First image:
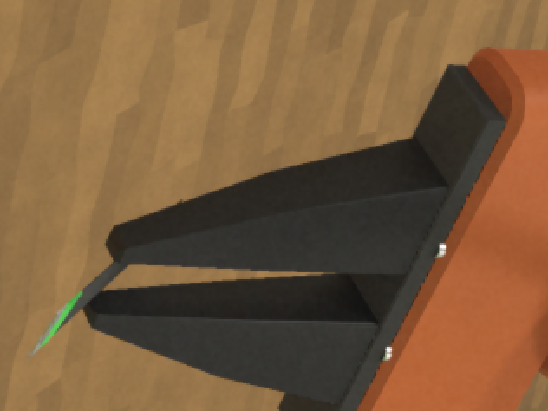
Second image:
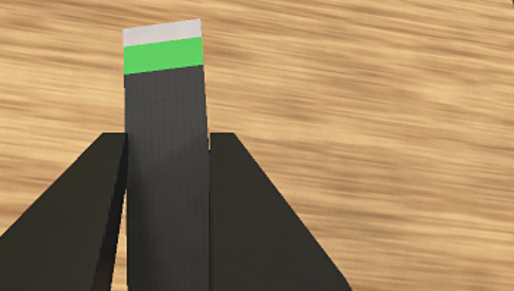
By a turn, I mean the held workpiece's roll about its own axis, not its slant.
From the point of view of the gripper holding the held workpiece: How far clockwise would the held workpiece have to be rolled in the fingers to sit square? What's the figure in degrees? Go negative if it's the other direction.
10
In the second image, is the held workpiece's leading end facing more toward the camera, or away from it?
Away
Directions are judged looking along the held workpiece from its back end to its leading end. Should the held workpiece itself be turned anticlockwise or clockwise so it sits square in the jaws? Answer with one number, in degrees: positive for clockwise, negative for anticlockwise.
10
